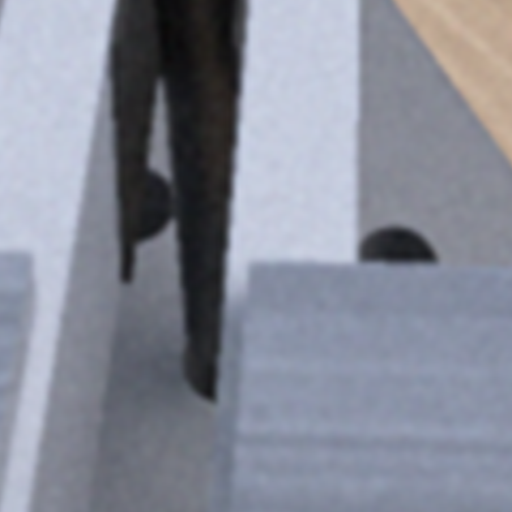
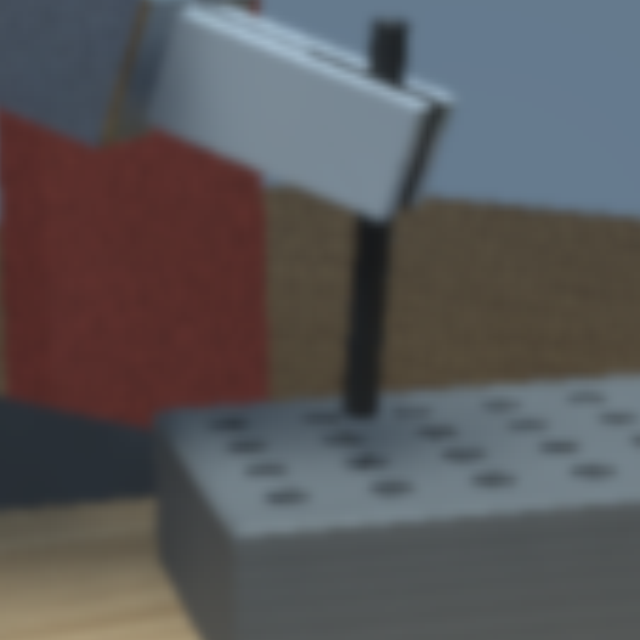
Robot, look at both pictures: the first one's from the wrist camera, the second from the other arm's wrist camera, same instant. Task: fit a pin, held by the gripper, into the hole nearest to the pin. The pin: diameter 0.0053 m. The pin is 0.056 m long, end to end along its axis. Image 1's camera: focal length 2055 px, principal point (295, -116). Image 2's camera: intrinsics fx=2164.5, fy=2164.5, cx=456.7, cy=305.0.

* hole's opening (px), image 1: (226, 361)
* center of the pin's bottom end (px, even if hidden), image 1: (223, 335)
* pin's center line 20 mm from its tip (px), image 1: (213, 177)
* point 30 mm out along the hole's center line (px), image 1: (212, 167)
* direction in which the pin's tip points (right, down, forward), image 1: [0.00, 0.65, 0.76]
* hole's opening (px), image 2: (366, 462)
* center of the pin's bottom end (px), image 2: (359, 415)
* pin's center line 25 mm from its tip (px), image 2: (373, 241)
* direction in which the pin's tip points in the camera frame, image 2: [-0.09, 0.98, 0.20]
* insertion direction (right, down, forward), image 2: [0.01, 0.98, 0.18]
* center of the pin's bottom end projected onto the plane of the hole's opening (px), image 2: (360, 462)
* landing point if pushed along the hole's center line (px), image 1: (225, 373)
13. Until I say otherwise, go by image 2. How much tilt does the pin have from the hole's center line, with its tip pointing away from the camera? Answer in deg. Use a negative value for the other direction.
1
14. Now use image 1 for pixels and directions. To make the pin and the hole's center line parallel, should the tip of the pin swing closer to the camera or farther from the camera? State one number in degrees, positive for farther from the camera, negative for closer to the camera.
6
